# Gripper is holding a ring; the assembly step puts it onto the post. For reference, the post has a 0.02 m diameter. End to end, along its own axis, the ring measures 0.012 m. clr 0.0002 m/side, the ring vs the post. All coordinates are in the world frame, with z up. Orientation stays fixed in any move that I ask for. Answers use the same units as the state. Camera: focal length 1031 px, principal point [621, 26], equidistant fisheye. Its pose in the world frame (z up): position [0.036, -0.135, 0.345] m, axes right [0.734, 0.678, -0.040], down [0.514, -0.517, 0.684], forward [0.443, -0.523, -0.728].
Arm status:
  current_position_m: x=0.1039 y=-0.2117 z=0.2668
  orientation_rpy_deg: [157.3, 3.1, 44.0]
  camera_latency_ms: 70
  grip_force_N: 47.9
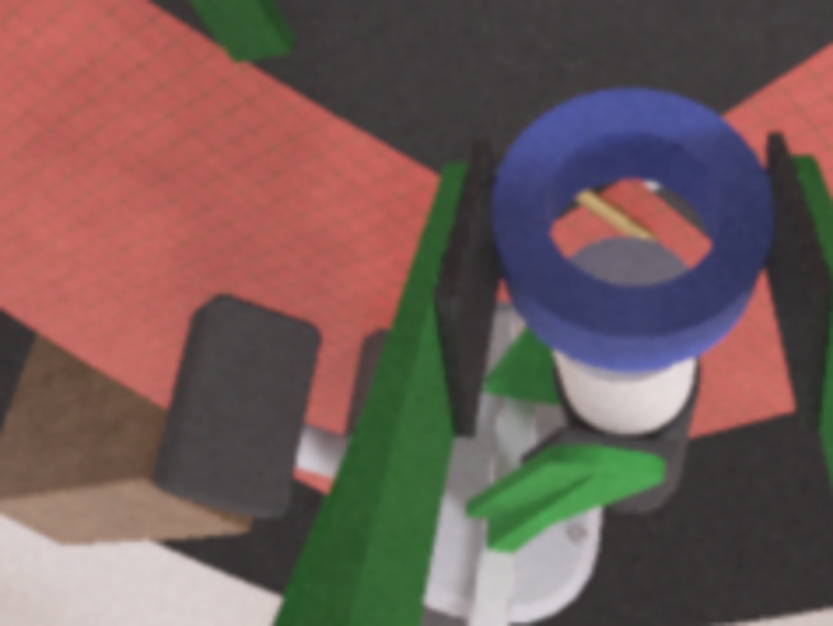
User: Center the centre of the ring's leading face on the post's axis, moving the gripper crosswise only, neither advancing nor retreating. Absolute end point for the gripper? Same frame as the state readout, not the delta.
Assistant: x=0.1045 y=-0.2132 z=0.2733
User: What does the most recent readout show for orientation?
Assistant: [157.3, 3.1, 44.0]
